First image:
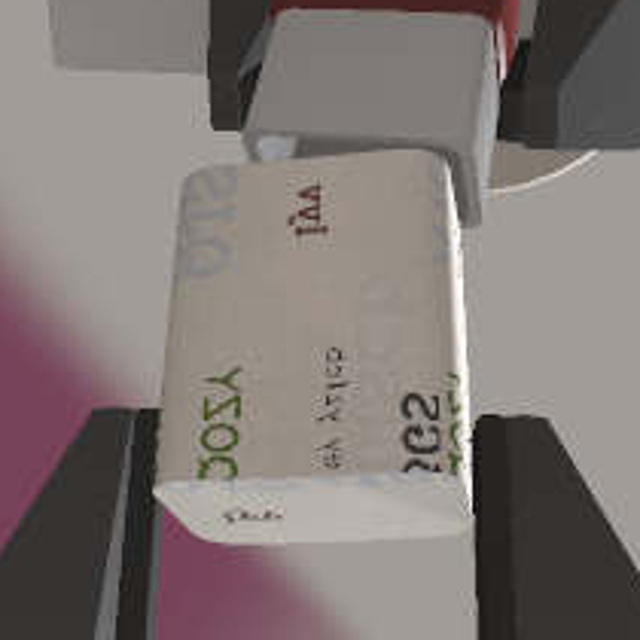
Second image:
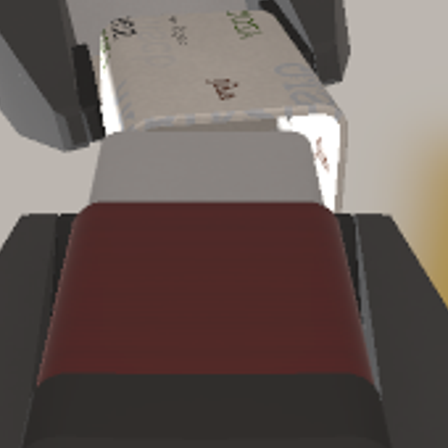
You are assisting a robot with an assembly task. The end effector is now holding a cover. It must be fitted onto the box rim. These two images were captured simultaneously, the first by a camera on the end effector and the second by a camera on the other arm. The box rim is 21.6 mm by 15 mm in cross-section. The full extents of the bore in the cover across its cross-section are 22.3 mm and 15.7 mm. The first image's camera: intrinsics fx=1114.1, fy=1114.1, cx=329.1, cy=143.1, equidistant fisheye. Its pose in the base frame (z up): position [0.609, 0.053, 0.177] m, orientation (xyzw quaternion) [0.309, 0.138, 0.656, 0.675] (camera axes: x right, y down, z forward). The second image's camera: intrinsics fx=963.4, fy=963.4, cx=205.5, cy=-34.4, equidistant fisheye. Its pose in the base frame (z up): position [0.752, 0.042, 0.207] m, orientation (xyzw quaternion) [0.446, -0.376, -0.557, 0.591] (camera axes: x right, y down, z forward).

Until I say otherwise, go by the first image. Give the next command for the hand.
Tilt the cover's back end 10 degrees to the left and 4 degrees away from the viewer, pivoting on its leading end. Move the cover 0.3 cm to the right and 0.2 cm toward the viewer. Then guide it straight on.

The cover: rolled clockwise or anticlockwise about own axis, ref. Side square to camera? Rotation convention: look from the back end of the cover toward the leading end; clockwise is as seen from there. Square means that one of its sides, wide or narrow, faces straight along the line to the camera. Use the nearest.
Anticlockwise

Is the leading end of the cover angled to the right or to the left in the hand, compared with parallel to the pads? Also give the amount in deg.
0 degrees

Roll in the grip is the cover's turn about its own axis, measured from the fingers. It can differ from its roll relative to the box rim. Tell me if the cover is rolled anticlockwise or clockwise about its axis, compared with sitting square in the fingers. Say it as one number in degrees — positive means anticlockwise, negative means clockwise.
11
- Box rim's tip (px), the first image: x=364, y=181
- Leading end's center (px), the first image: x=324, y=210
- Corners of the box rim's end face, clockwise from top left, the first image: x=236, y=128, x=473, y=141, x=483, y=230, x=272, y=214
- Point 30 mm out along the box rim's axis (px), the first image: x=299, y=487
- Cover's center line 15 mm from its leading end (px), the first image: x=321, y=355
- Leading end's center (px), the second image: x=237, y=185
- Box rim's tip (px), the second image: x=205, y=195
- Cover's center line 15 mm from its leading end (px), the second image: x=211, y=123
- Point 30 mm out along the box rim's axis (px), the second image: x=205, y=78
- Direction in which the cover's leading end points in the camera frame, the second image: [0.18, 0.30, -0.94]
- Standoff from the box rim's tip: 0.3 cm
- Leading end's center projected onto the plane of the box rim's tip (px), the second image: x=238, y=200
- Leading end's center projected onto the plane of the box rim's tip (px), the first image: x=330, y=182

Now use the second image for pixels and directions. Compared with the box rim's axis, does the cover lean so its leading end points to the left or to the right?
Right

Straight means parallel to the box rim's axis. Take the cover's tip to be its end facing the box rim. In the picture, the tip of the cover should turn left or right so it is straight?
left

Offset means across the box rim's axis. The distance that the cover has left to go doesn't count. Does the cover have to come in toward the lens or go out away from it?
in

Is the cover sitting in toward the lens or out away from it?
out
